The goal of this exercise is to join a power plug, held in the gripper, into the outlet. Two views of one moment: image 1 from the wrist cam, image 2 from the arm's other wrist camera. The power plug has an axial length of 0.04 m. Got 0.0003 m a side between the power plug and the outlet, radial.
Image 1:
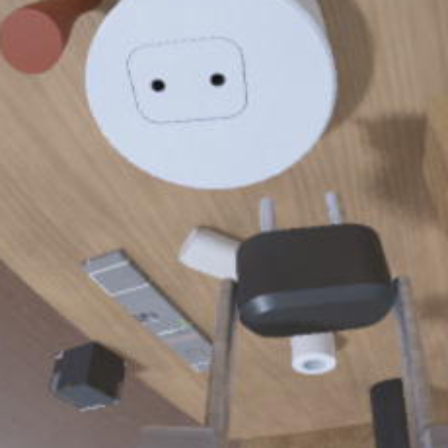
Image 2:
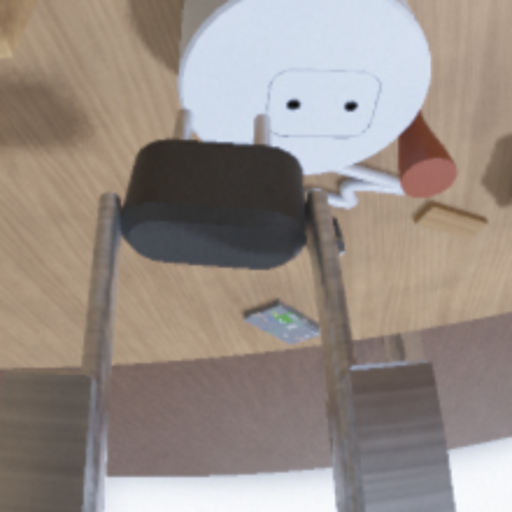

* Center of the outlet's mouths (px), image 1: [187, 82]
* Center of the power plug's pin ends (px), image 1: [299, 198]
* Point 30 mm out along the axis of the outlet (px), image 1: [170, 136]
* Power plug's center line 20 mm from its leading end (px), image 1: [309, 253]
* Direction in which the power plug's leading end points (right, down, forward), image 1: [-0.11, -0.80, 0.58]
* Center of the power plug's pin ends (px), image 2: [224, 116]
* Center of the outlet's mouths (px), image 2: [322, 105]
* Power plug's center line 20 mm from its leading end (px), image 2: [218, 174]
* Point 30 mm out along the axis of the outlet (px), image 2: [337, 175]
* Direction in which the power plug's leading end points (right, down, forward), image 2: [0.11, -0.73, 0.67]
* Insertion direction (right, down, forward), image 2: [0.03, -0.76, 0.64]
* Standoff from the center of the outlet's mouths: 3.11 cm
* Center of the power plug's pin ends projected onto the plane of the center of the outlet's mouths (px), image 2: [221, 43]
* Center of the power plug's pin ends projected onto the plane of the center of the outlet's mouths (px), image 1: [295, 136]
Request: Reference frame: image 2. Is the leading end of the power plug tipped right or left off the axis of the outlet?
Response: Right
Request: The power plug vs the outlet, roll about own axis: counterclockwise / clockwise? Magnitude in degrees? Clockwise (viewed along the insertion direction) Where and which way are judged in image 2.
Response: 0°
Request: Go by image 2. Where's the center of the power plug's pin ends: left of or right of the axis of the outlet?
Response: Left
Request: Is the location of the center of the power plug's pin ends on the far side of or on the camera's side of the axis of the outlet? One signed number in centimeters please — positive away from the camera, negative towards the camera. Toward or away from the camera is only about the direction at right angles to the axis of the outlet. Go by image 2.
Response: -2.91
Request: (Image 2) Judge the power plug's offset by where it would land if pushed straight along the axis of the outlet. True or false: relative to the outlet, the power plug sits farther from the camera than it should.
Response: False
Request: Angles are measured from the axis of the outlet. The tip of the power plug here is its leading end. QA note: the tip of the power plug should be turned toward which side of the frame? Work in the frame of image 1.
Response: Right
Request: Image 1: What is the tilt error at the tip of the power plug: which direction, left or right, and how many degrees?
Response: Left, 5°
